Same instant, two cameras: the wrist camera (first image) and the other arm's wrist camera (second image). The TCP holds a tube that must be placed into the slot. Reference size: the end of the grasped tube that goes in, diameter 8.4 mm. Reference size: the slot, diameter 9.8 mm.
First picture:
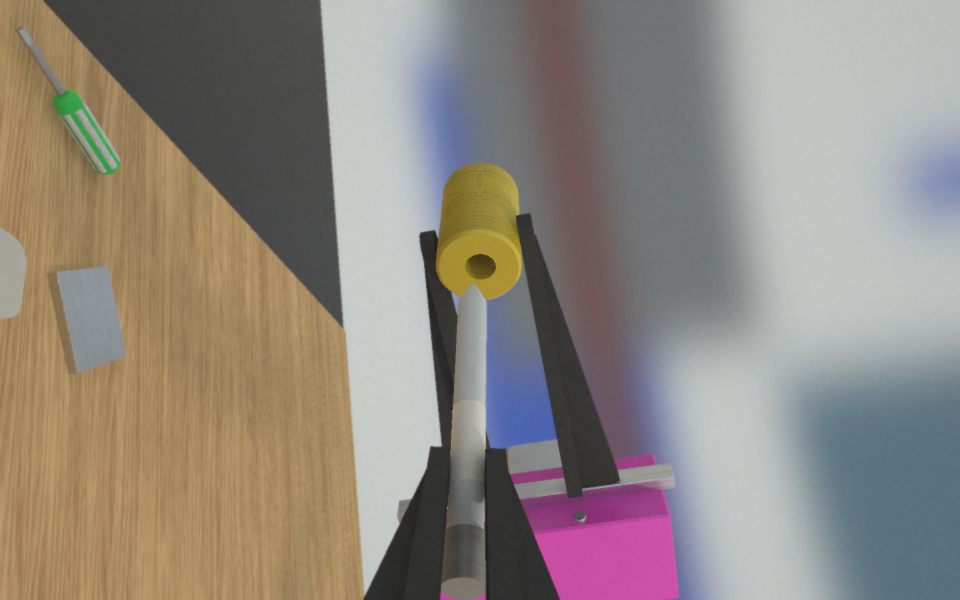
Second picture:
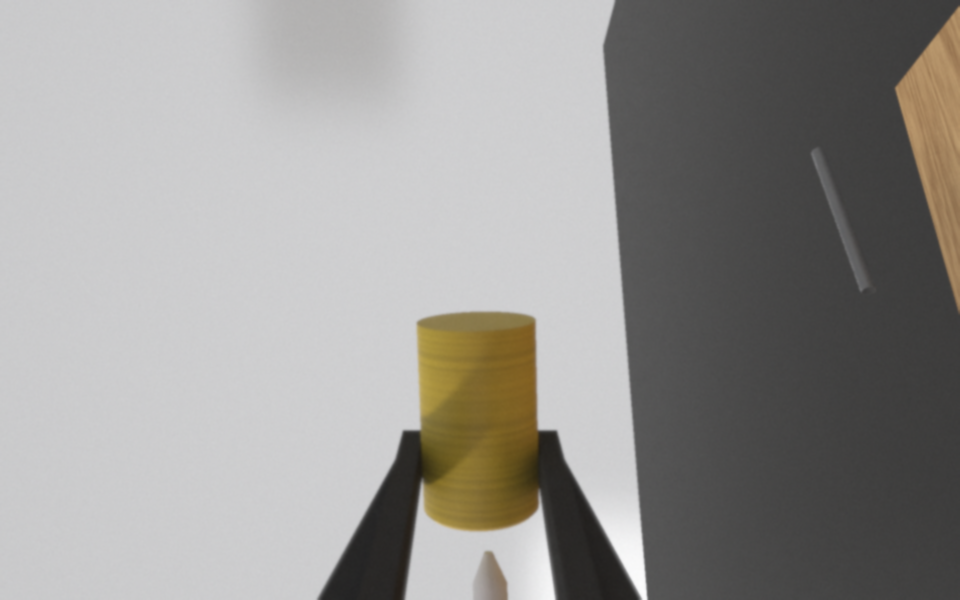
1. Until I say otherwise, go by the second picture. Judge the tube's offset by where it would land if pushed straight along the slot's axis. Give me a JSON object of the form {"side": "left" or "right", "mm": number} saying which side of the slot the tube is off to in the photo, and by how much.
{"side": "right", "mm": 1.9}
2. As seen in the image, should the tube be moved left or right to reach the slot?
Left
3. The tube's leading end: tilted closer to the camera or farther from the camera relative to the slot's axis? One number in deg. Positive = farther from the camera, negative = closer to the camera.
6
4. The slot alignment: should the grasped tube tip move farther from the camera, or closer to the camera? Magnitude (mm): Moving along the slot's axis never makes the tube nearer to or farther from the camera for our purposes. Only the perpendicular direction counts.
Closer, 1.2 mm
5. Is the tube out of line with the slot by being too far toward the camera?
No
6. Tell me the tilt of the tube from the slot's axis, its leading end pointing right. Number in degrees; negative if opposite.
-1
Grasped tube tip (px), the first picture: (472, 286)
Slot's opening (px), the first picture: (480, 266)
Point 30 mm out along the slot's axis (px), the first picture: (479, 326)
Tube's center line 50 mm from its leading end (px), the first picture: (469, 417)
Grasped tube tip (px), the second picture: (488, 552)
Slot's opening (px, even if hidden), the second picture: (478, 508)
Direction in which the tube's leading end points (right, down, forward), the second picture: [-0.05, -1.00, -0.04]
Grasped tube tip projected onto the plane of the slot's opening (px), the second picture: (487, 505)
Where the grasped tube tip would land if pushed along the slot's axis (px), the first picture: (473, 264)
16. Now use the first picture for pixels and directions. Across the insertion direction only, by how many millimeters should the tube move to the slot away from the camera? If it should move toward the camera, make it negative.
+0.8 mm
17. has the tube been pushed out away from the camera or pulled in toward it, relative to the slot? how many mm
pulled in toward the camera, 0.8 mm
